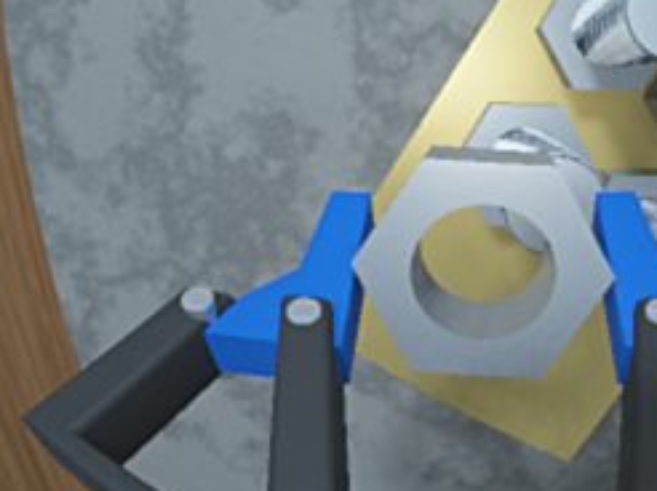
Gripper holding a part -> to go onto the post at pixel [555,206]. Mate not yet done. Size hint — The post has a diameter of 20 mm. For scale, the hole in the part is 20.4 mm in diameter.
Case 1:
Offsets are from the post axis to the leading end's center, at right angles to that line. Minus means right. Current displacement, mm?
14 mm
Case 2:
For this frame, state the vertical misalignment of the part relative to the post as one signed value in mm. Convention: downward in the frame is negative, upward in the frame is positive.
-4 mm
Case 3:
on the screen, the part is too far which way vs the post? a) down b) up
a
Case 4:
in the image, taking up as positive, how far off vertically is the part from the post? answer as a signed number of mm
-4 mm
